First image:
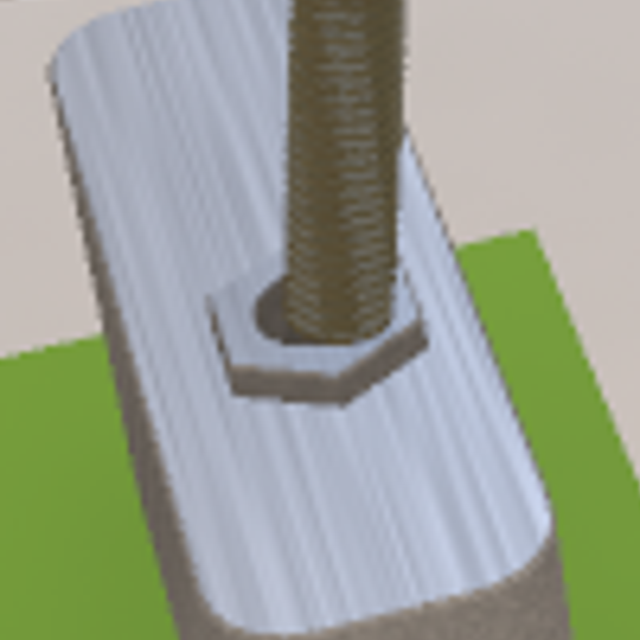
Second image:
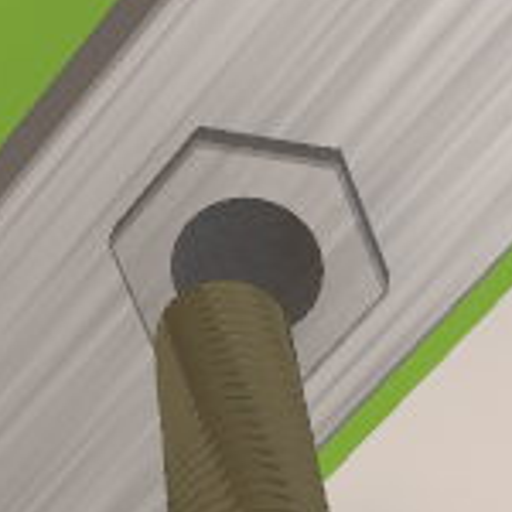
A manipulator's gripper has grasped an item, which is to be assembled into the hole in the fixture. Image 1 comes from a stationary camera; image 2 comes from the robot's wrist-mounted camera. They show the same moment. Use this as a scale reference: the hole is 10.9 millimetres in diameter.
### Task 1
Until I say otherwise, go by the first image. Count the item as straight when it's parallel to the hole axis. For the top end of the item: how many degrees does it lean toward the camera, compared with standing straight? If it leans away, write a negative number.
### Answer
-3°
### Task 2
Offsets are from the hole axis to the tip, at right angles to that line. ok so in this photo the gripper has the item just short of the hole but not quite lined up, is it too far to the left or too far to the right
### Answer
too far to the right
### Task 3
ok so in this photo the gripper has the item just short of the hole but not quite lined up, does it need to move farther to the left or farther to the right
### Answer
farther to the left
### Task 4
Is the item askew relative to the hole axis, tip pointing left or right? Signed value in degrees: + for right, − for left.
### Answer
-9
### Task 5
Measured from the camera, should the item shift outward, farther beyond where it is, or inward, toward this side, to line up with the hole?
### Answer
Outward
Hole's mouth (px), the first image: (314, 306)
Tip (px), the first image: (338, 314)
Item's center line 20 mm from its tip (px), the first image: (344, 123)
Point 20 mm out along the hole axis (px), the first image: (282, 128)
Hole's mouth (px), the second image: (246, 269)
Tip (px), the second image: (222, 337)
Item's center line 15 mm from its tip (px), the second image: (238, 446)
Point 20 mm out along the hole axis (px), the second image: (223, 386)
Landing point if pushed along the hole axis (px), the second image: (224, 325)
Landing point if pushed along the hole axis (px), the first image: (341, 333)
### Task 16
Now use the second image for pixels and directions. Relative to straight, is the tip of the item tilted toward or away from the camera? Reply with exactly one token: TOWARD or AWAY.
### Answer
TOWARD
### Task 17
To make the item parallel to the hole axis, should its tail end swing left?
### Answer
Yes
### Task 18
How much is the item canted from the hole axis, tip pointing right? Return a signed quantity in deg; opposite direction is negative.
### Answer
-9
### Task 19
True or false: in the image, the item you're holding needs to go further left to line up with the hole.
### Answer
False
